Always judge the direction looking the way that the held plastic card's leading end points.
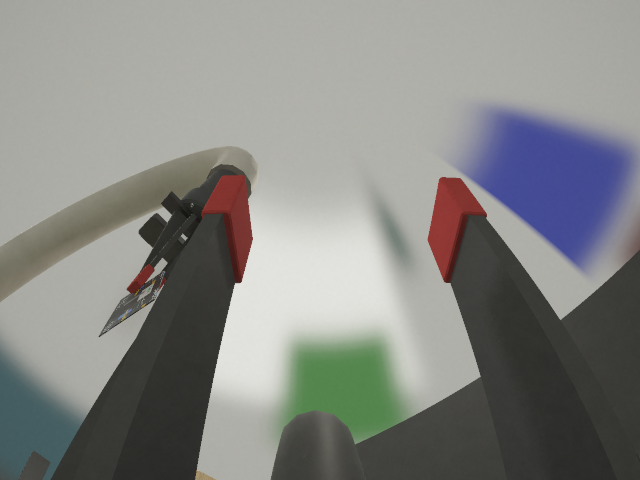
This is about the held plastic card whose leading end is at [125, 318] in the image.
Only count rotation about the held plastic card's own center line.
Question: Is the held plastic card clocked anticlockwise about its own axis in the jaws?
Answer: Yes
